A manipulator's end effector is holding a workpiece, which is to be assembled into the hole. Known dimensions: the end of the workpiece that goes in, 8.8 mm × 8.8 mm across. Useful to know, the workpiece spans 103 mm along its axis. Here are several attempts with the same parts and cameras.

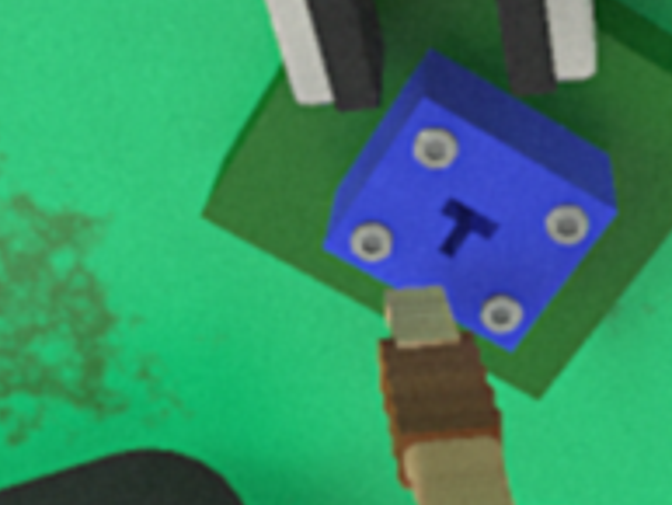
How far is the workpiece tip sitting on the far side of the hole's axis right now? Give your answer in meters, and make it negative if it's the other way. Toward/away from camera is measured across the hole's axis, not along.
+0.0098
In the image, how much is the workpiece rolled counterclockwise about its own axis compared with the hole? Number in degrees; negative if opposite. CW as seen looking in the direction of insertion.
+33
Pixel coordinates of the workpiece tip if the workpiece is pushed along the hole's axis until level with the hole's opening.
(417, 284)
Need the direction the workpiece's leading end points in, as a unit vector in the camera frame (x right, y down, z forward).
[-0.17, -0.35, 0.92]

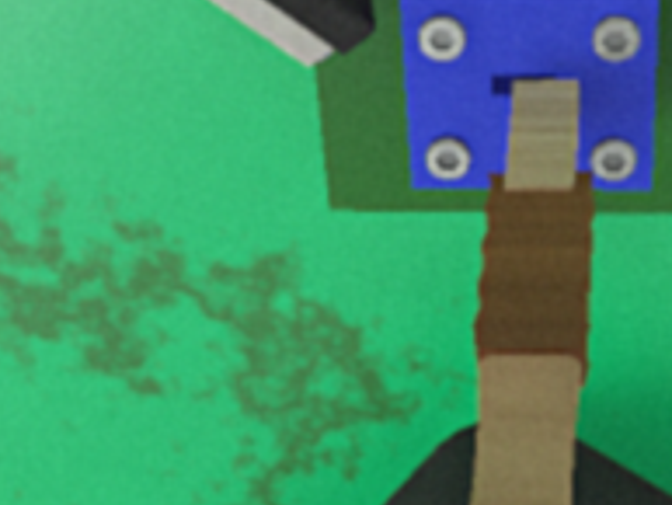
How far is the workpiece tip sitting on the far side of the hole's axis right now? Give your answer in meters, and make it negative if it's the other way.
-0.0011
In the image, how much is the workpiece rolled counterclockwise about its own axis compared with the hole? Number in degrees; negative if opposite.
+2
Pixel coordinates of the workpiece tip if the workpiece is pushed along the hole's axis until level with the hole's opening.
(548, 98)
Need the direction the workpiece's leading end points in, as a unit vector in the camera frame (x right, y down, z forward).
[0.06, -0.75, 0.66]

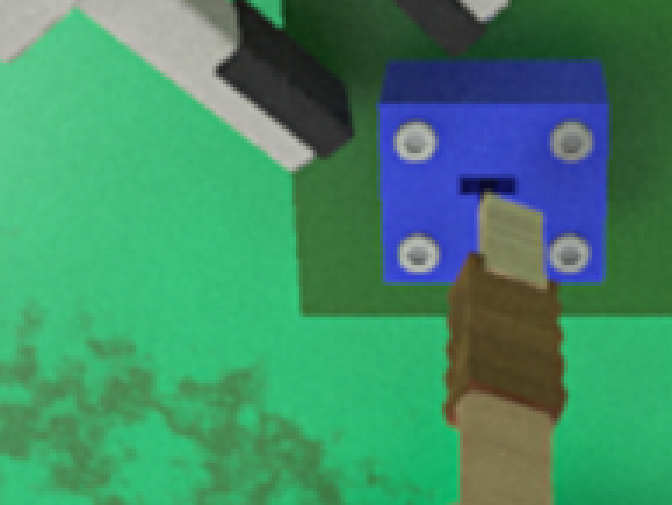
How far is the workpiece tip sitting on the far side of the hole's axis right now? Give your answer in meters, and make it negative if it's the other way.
-0.0011
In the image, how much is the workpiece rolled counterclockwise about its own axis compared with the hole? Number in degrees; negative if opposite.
-23
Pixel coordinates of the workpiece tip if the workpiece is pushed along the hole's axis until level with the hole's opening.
(503, 196)
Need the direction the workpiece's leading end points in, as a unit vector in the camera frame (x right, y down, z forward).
[-0.01, -0.53, 0.85]

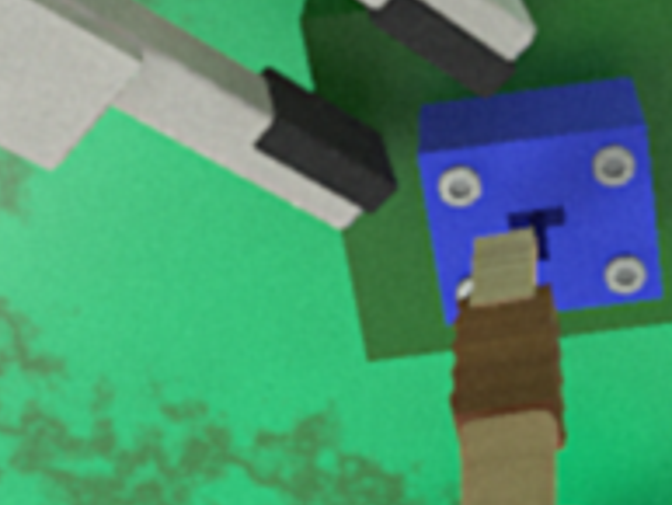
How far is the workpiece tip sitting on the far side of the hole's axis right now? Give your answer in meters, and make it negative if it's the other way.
-0.0012
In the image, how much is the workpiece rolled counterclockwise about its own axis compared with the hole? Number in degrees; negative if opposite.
+3
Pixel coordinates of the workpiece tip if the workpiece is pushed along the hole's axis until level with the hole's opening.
(506, 231)
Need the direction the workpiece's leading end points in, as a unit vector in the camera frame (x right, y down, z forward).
[0.00, -0.47, 0.89]

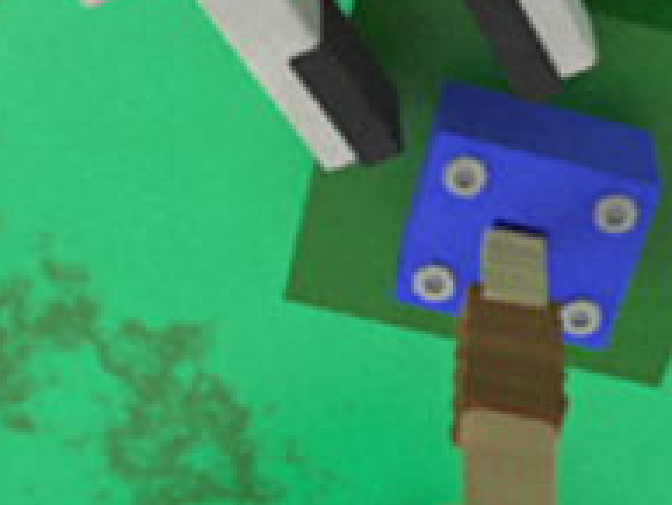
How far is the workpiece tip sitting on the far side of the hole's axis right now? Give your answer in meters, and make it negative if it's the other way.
-0.0019
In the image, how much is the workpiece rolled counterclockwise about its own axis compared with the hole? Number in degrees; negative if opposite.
+2
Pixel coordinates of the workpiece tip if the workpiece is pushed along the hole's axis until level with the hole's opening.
(508, 239)
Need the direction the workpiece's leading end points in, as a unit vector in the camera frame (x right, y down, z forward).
[0.00, -0.47, 0.89]

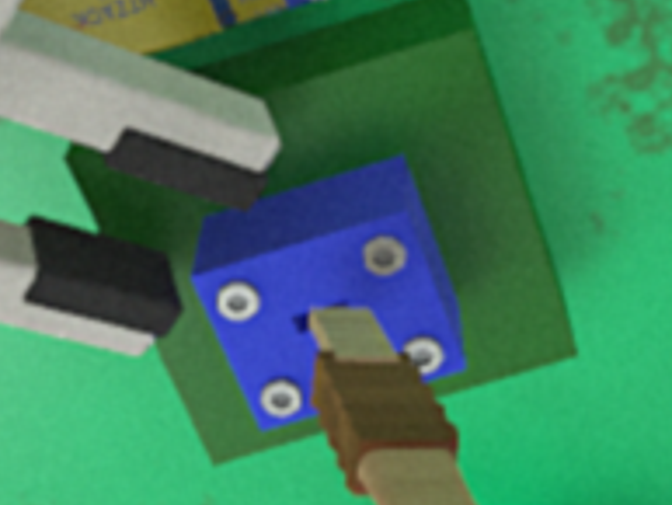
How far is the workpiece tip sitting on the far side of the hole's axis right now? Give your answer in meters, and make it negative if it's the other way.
-0.0042
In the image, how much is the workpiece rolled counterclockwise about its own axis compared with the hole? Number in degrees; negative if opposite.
-26
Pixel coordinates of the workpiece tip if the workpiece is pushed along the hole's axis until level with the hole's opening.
(337, 309)
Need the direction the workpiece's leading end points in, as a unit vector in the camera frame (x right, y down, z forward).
[-0.29, -0.31, 0.90]

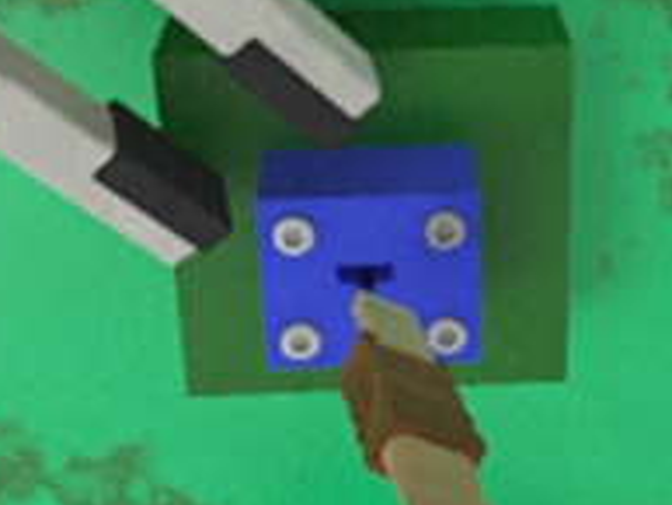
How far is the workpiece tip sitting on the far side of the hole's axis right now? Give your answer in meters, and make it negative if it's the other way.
-0.0011
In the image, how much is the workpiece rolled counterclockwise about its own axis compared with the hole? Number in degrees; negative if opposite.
-28
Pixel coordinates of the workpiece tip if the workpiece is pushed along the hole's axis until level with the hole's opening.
(373, 284)
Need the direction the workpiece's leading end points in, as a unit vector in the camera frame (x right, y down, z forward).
[-0.23, -0.33, 0.91]

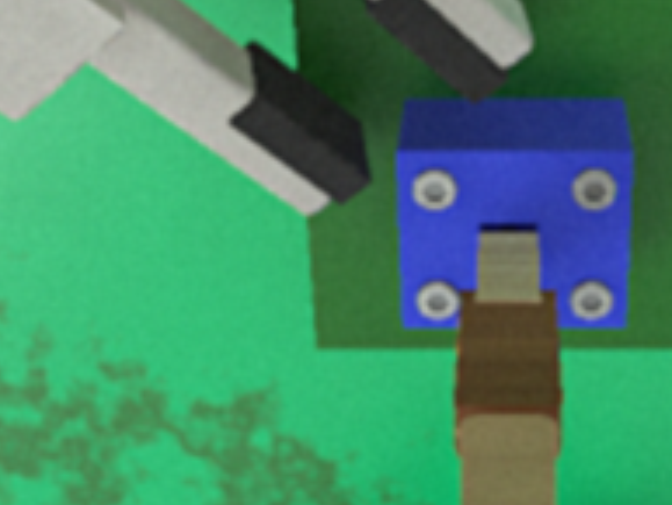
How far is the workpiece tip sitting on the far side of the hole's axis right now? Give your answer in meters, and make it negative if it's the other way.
0.0000
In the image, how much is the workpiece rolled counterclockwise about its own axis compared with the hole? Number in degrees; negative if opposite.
0
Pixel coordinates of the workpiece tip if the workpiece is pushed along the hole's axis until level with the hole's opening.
(508, 249)
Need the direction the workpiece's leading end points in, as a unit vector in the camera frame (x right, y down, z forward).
[0.00, -0.47, 0.89]
